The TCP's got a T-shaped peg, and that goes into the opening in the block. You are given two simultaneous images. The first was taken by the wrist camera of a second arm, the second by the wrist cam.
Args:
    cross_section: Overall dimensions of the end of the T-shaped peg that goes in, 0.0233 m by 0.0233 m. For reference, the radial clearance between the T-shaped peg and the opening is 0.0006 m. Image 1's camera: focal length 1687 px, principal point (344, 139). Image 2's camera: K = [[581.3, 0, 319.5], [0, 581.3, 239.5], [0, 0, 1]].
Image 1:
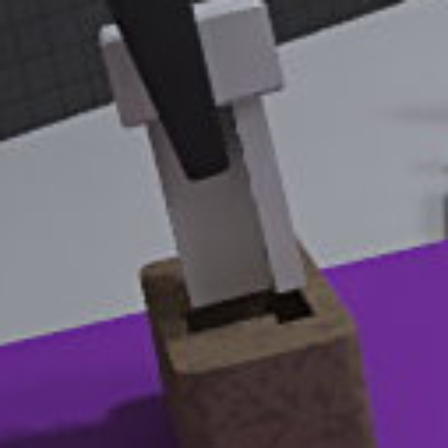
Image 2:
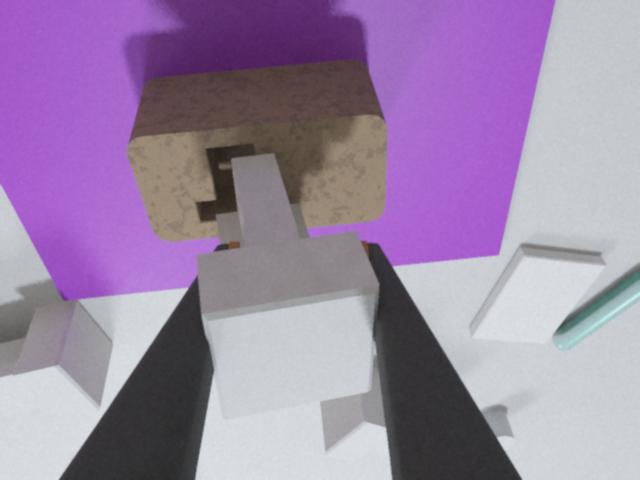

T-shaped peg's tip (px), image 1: (245, 287)
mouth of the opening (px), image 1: (244, 308)
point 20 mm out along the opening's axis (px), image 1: (227, 217)
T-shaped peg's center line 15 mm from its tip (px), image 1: (228, 218)
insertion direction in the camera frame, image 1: [0.16, 0.95, 0.28]
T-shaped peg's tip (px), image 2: (256, 192)
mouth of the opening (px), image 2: (236, 184)
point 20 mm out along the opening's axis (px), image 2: (235, 233)
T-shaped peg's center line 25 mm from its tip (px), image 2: (270, 251)
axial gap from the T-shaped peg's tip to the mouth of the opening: 2 mm
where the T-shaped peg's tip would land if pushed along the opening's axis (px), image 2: (256, 186)
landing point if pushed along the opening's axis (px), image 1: (247, 298)
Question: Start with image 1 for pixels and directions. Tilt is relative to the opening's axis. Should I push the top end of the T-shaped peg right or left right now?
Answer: Right
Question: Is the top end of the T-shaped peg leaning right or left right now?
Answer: Left
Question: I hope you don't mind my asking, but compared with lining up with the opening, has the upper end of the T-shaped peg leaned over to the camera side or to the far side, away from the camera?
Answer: Far side
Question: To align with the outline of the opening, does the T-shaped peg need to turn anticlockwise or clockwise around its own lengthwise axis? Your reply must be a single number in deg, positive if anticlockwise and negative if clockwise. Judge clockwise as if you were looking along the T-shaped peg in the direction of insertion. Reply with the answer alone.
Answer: 3
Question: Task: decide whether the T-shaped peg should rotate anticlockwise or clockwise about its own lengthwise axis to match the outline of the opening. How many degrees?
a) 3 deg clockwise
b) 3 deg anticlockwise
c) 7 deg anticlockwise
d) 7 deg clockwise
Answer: b
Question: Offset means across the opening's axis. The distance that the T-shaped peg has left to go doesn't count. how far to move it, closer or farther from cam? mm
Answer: closer, 5 mm
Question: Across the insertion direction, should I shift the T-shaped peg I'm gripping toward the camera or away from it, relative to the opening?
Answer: I should shift it toward the camera.
